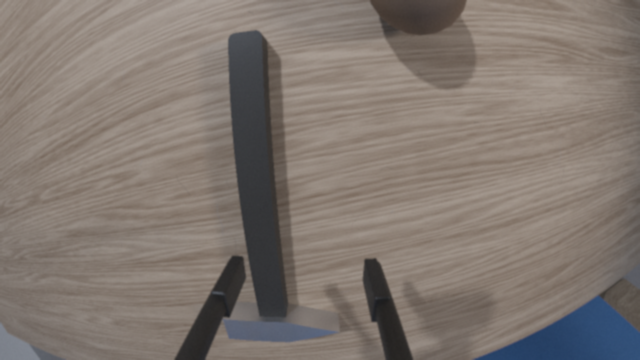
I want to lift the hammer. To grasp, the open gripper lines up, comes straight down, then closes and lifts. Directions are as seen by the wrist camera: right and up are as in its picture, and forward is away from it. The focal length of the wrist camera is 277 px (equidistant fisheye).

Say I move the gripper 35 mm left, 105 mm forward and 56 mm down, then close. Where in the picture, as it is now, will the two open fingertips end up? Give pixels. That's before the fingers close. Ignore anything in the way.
(241, 287) and (306, 290)

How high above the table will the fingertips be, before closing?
9 mm

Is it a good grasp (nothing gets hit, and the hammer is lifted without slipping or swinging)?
Yes.
